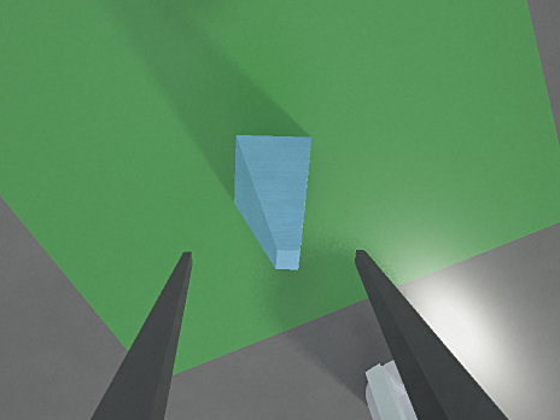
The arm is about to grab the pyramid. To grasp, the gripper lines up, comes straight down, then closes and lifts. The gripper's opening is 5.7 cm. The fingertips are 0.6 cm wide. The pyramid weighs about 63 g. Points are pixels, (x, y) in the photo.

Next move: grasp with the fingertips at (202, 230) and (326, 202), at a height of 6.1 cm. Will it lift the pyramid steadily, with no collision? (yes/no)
yes
